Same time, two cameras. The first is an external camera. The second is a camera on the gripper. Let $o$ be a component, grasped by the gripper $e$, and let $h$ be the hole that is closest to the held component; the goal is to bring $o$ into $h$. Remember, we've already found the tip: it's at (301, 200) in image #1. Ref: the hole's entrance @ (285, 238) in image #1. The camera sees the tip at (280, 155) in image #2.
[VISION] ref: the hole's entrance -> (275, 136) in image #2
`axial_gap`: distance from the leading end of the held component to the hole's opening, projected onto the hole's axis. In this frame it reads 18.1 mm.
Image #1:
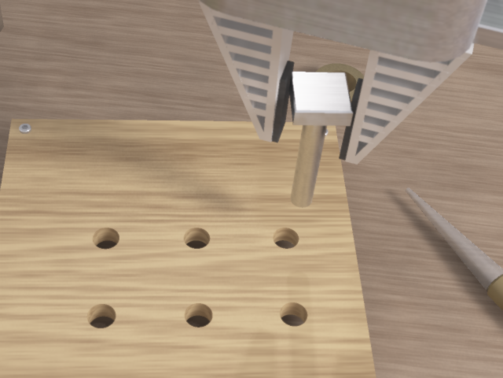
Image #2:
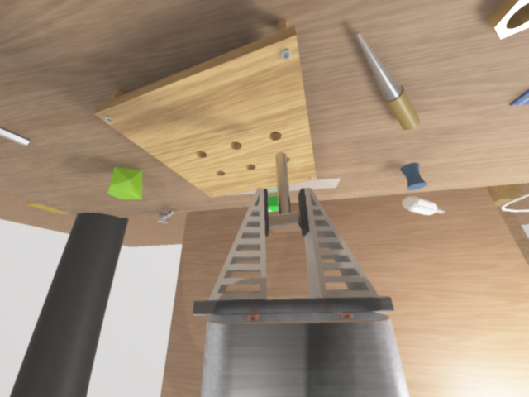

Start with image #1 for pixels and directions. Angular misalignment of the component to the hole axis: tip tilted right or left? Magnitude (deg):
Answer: 0°
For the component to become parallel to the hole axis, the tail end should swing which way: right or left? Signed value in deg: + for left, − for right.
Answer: 0
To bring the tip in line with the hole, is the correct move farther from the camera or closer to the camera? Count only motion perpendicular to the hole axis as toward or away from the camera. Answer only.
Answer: closer
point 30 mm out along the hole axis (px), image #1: (295, 180)
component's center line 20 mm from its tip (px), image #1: (308, 159)
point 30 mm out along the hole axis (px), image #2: (277, 173)
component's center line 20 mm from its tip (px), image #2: (282, 182)
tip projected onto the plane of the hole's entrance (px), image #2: (279, 133)
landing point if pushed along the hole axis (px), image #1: (294, 234)
